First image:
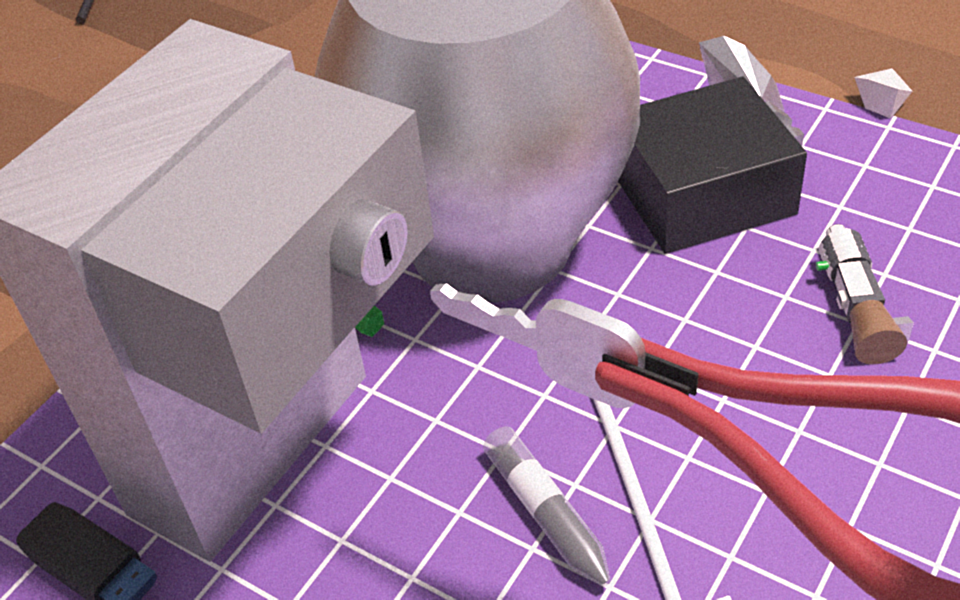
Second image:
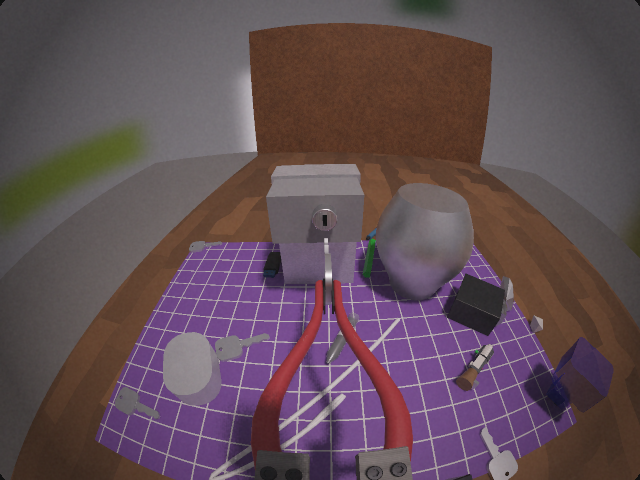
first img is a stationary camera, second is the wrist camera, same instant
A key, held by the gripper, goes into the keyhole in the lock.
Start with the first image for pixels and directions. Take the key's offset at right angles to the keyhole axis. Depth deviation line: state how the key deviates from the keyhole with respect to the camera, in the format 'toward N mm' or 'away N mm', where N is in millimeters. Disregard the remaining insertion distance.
away 7.5 mm
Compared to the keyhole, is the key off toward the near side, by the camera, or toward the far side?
Toward the far side, 7.5 mm.
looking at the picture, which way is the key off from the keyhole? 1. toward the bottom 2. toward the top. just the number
1
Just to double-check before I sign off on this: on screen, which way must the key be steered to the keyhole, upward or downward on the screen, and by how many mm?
Upward, 5.1 mm
